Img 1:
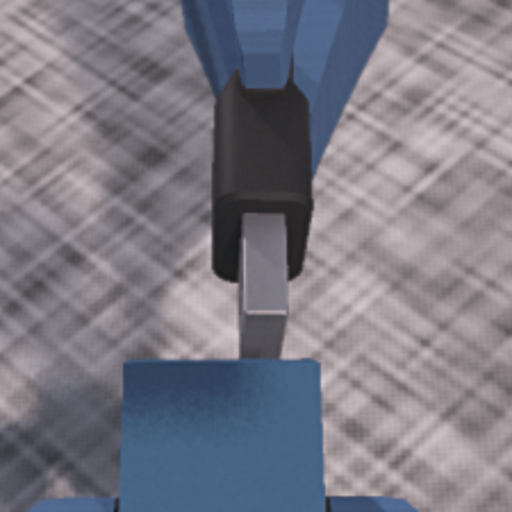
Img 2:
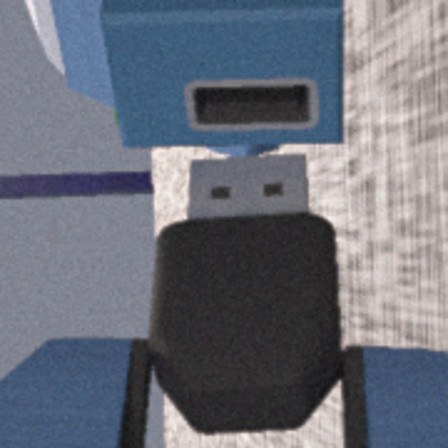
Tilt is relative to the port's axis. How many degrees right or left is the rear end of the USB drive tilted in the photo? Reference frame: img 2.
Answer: 2° right.
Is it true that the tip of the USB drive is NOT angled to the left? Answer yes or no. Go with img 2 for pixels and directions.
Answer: no
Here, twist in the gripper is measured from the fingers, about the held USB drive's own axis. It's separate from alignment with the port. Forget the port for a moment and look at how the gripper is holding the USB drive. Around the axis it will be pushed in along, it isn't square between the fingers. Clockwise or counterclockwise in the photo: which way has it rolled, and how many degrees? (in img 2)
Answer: counterclockwise, 7 degrees
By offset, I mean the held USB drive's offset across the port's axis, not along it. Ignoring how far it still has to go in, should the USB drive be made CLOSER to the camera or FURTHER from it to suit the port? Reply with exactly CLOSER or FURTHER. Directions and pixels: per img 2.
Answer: CLOSER
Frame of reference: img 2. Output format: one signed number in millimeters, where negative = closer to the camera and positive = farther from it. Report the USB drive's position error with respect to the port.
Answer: 2
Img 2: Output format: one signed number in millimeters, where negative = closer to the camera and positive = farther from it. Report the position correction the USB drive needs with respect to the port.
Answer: -2
